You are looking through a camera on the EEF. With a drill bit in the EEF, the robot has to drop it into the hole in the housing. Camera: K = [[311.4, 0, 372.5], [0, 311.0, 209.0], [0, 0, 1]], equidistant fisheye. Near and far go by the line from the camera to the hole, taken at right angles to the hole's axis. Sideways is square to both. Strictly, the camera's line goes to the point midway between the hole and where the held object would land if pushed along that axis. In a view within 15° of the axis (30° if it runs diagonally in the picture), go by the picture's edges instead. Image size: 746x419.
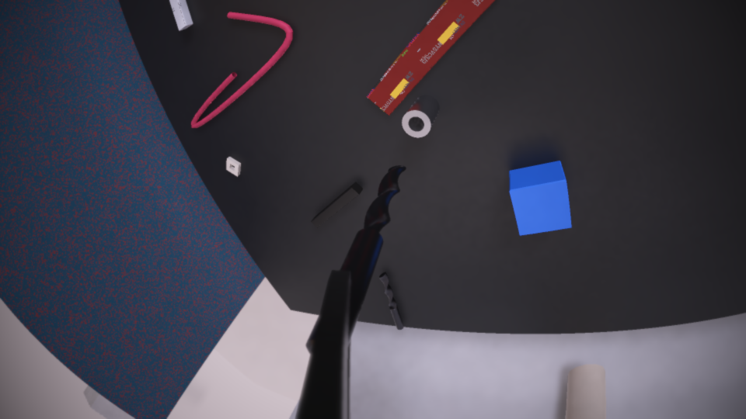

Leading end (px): [397, 169]
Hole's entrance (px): [416, 124]
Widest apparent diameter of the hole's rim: 16 px
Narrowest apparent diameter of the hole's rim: 14 px
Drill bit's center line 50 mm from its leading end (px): [379, 213]
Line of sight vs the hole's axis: 26.2°
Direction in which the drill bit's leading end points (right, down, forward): [0.22, -0.51, 0.83]
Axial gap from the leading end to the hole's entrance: 54 mm
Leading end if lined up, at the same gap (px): [394, 158]
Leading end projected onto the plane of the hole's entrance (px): [417, 133]

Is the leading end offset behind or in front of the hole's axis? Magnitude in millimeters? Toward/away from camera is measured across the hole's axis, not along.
Behind, 6 mm

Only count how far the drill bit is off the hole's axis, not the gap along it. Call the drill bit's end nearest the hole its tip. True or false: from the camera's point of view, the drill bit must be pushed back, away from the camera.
False

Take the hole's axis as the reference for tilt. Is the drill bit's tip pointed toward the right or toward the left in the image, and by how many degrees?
Toward the left, 3.5°

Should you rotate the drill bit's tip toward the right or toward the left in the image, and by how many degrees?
Toward the right, 3.5°

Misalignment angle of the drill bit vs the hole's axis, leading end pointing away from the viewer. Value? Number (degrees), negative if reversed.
9.8

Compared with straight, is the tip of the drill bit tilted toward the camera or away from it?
The tip is tilted 9.8° away from the camera.
